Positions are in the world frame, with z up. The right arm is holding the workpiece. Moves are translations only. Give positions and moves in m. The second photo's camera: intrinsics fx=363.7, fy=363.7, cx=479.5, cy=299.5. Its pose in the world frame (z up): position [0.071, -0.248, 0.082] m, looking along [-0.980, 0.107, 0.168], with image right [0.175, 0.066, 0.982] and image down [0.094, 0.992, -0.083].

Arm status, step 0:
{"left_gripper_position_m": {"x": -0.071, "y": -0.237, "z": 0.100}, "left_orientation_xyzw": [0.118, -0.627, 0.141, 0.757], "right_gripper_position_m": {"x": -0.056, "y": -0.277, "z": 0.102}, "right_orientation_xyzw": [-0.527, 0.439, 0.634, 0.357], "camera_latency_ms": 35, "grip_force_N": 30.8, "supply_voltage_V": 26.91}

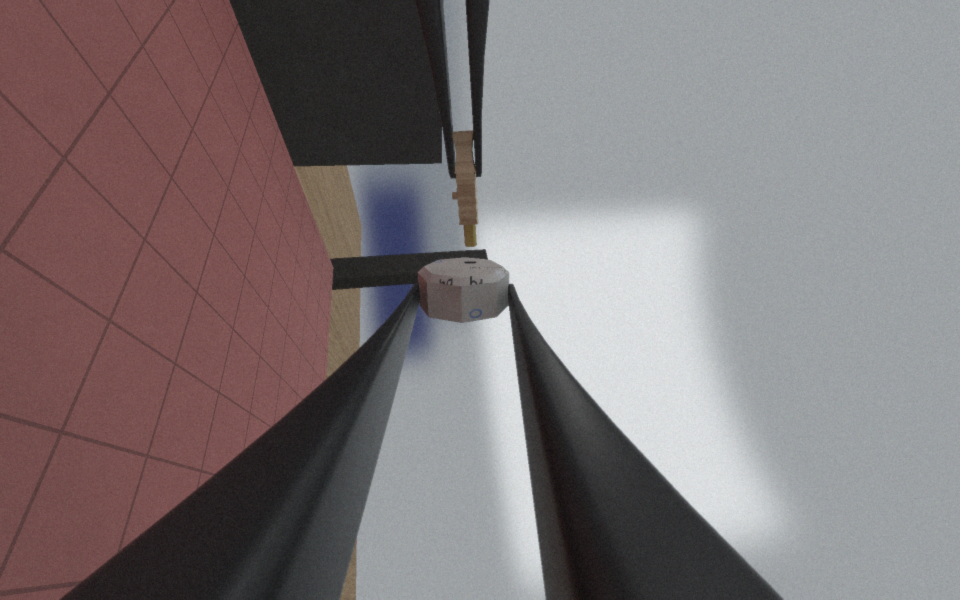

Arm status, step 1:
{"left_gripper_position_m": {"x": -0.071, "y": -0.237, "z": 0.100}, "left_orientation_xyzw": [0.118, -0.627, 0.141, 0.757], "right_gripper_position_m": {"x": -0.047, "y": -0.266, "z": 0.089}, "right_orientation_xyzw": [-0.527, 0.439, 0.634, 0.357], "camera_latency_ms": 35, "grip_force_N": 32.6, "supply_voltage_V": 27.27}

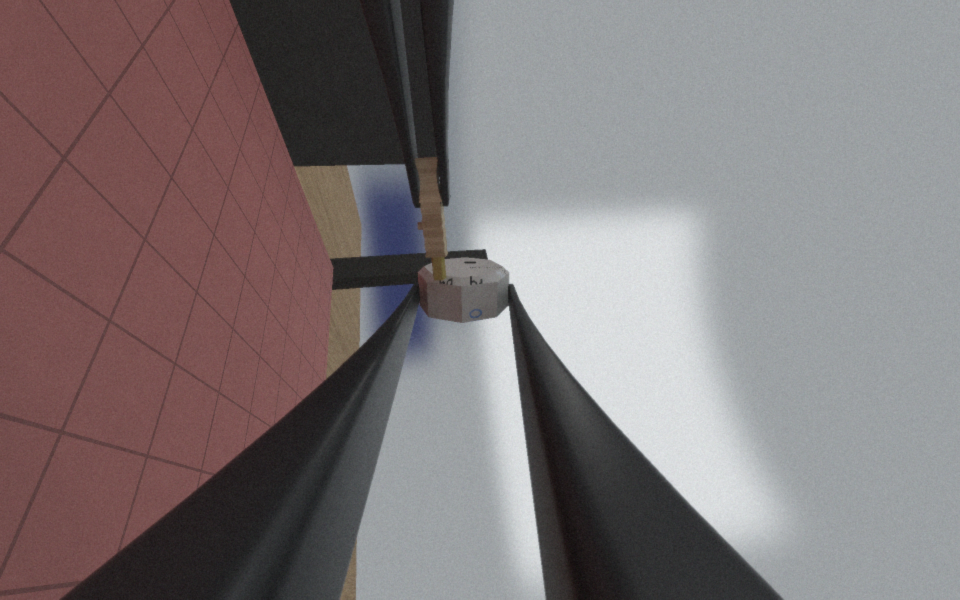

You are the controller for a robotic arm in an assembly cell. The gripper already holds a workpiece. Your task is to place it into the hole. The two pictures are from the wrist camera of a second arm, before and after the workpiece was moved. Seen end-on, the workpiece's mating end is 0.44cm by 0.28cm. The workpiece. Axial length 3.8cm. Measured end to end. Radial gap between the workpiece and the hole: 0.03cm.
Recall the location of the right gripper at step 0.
{"x": -0.056, "y": -0.277, "z": 0.102}
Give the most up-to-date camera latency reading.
35 ms
